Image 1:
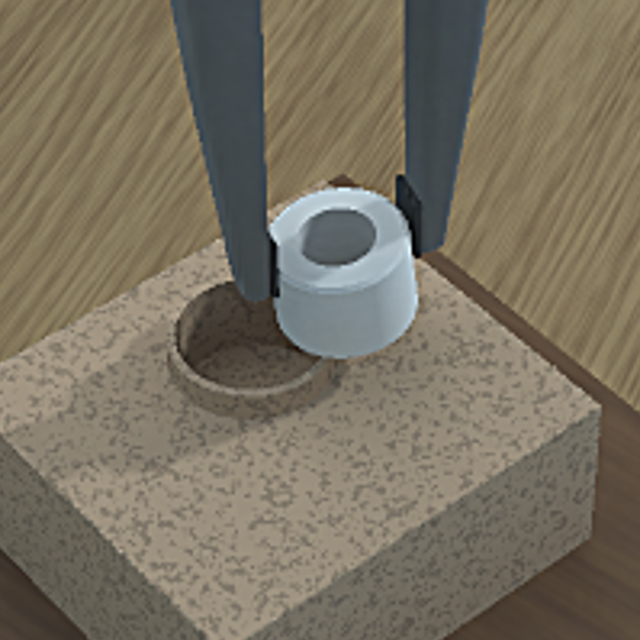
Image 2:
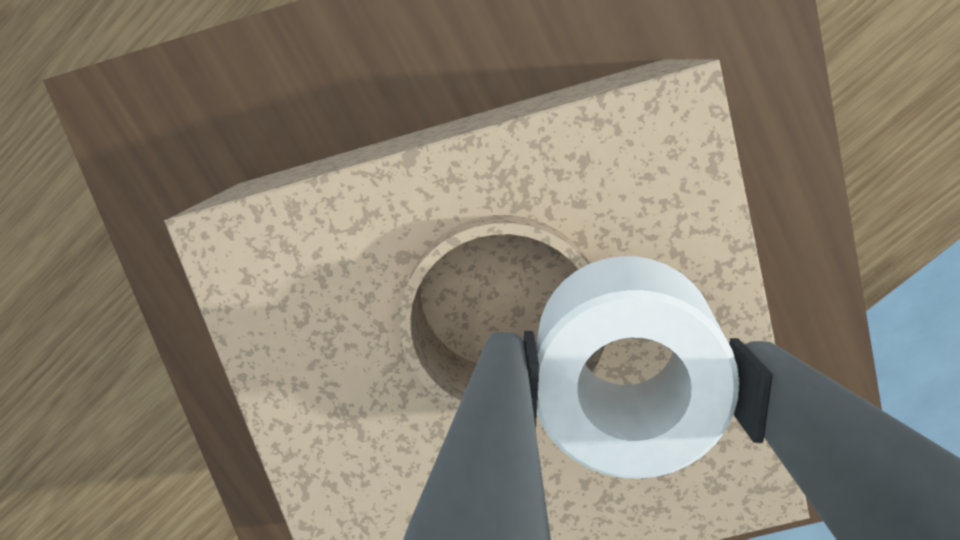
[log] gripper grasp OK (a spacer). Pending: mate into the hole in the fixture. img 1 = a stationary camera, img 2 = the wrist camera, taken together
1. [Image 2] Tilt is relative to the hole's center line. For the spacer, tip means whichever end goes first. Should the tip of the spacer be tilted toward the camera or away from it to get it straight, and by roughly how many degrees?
Toward the camera, 2°
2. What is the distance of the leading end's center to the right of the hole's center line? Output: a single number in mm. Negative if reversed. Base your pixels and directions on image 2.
22.5
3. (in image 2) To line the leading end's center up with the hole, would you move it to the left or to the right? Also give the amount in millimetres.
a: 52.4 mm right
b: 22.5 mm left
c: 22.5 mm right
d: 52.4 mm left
b
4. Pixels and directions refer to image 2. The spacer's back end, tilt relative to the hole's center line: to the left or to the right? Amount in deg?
6 degrees left
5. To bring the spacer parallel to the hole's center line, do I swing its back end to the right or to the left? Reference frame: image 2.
Right
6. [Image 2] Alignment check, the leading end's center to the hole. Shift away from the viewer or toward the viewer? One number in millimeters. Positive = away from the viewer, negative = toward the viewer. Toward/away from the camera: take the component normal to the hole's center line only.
-8.9
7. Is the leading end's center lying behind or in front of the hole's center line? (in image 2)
Behind
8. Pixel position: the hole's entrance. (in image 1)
(251, 332)
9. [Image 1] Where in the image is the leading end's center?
(347, 304)
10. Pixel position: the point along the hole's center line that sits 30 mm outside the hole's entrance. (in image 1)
(248, 242)
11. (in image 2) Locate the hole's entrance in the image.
(503, 325)
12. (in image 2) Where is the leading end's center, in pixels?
(625, 340)
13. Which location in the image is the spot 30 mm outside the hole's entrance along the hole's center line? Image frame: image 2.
(506, 387)
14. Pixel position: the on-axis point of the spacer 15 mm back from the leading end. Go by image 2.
(630, 370)
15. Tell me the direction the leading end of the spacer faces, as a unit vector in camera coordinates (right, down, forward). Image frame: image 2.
[0.12, -0.26, 0.96]
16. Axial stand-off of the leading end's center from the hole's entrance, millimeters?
2.0 mm
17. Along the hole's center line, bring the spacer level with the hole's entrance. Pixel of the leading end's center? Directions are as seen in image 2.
(623, 337)
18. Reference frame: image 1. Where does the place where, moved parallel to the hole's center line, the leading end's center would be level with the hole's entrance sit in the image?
(347, 310)
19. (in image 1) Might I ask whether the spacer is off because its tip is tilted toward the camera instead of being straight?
No
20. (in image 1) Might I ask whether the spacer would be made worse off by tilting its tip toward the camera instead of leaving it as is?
No
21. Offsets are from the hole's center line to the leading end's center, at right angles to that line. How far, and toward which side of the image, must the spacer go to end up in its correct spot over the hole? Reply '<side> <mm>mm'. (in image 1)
left 23.2mm
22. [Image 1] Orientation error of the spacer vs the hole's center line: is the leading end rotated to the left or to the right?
Right
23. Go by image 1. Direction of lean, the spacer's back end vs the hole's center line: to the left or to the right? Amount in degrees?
6 degrees left
